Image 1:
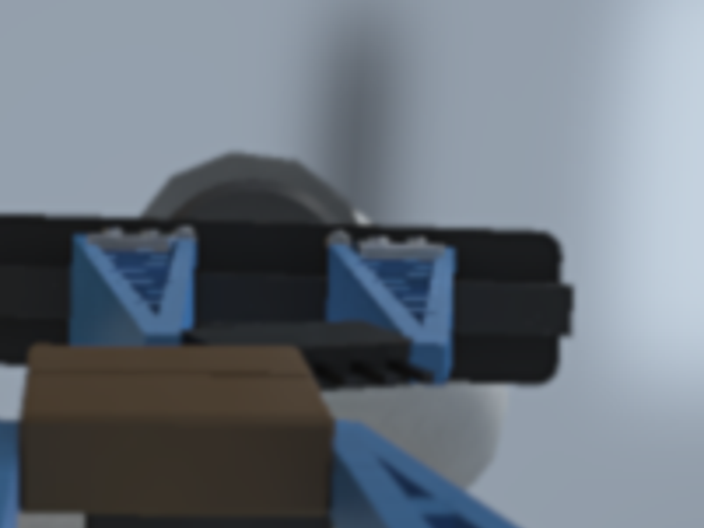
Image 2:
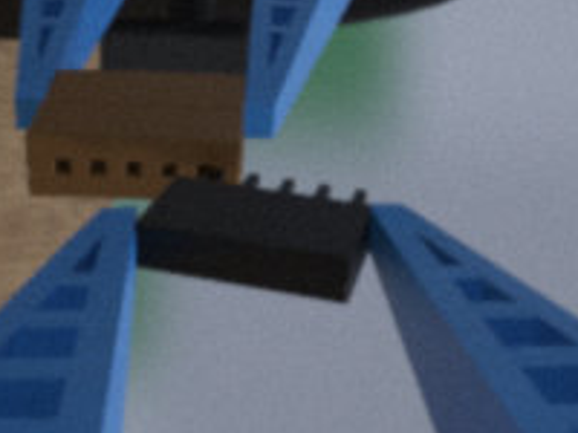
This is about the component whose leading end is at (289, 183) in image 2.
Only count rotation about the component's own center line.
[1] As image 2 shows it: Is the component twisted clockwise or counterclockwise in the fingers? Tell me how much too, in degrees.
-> clockwise, 2 degrees
